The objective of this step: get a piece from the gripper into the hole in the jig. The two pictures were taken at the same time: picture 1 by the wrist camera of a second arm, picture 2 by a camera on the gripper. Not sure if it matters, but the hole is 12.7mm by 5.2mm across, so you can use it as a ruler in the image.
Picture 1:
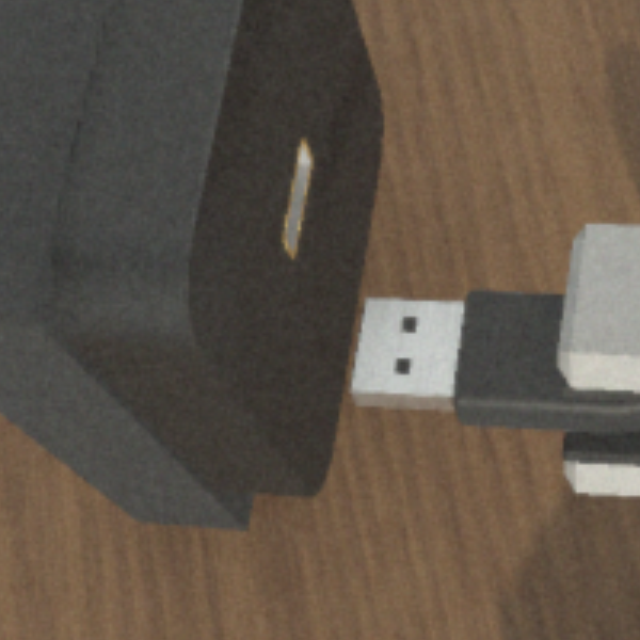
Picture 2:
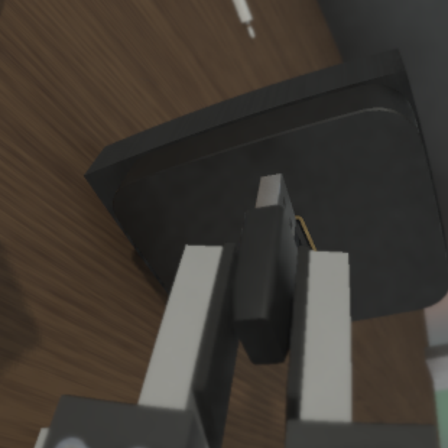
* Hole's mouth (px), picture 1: (297, 198)
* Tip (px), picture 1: (360, 351)
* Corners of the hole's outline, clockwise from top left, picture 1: (302, 143), (310, 162), (293, 253), (284, 237)
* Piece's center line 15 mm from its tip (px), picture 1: (488, 358)
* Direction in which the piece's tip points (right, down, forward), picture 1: [-1.00, -0.05, 0.05]
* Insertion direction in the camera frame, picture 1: [-1.00, -0.07, 0.03]
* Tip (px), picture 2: (278, 198)
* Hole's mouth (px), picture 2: (297, 239)
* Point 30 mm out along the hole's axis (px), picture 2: (286, 333)
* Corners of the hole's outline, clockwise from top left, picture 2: (279, 222), (298, 217), (315, 255), (296, 259)
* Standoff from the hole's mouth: 11.7 mm
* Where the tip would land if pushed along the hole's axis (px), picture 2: (284, 168)
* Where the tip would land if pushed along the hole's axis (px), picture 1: (260, 343)

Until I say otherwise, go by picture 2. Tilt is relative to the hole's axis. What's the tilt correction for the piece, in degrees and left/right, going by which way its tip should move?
1.7° right

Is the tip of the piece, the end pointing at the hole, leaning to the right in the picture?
No

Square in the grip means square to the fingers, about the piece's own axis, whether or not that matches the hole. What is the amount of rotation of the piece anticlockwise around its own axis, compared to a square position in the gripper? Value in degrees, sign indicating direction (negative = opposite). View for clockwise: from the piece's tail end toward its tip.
+14.2

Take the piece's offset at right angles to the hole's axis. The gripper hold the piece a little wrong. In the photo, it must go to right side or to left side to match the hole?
Right side

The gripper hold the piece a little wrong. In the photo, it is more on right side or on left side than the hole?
Left side

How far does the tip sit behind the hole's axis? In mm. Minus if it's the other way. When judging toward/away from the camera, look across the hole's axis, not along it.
-20.3

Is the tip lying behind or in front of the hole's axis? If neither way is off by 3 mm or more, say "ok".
In front

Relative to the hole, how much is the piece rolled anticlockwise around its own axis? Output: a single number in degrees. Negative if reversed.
-6.8

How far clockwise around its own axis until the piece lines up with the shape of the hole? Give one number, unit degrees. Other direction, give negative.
-6.8
